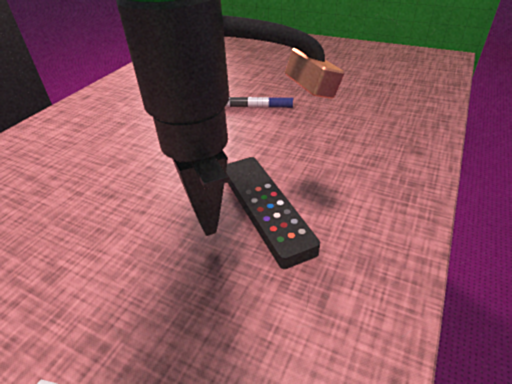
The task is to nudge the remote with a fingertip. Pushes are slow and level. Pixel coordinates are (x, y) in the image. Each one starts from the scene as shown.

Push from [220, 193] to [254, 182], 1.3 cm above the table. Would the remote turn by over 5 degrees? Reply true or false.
true

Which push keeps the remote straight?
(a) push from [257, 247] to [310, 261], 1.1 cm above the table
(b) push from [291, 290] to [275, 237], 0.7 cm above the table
(b)

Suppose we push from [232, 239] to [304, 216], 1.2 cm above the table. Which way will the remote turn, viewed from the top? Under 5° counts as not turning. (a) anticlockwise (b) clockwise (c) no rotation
a

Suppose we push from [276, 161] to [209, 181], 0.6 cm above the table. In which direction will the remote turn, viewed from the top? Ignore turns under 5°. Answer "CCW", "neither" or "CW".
CCW

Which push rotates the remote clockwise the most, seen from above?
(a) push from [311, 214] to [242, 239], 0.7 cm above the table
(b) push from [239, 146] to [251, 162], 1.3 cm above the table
(a)

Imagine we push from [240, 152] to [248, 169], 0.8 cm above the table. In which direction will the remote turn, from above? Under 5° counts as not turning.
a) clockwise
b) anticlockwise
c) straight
c

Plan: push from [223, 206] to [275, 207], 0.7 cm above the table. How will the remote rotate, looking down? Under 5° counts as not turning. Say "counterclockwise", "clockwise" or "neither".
neither

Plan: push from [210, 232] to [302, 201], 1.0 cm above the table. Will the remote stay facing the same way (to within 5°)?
No

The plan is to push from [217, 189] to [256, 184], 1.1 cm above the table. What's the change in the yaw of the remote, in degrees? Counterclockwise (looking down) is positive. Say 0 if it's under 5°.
-19

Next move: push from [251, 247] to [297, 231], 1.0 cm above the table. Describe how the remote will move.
It slides, and turns counterclockwise by about 25° (seen from above).
